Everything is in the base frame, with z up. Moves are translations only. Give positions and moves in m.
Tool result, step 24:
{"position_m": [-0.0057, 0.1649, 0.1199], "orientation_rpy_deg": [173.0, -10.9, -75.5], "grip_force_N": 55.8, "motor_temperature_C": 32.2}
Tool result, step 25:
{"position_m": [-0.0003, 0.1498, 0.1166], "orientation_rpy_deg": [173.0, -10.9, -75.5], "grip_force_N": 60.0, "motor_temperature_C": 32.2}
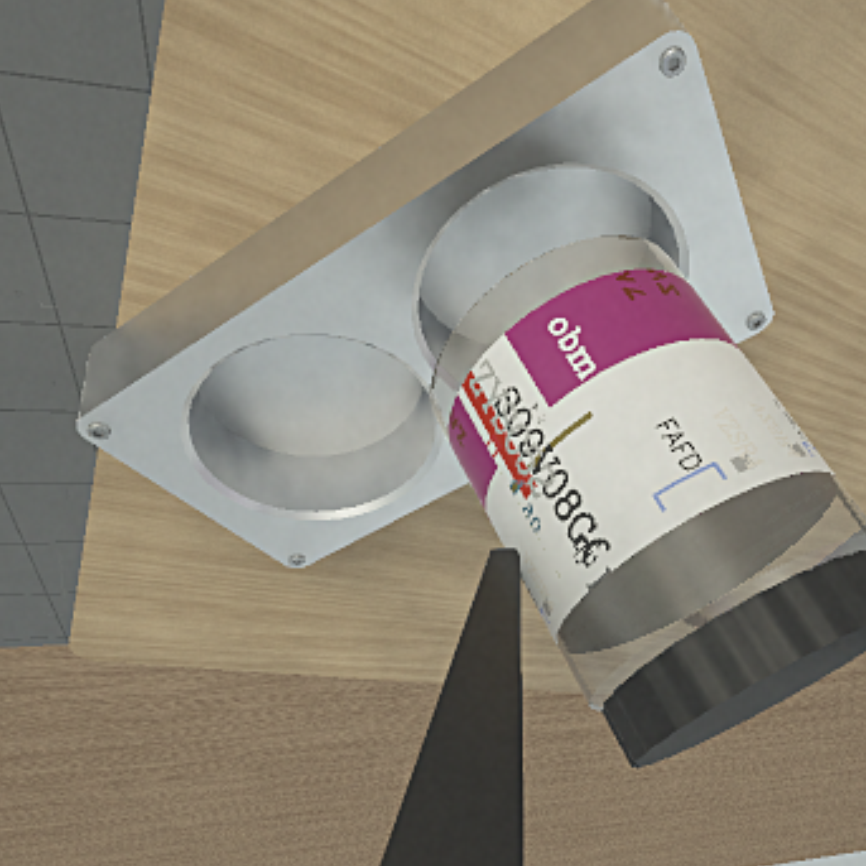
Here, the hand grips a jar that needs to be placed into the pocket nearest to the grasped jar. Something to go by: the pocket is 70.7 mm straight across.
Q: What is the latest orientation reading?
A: [173.0, -10.9, -75.5]

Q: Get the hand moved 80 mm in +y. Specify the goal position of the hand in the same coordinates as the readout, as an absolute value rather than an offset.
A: [-0.0003, 0.2298, 0.1166]
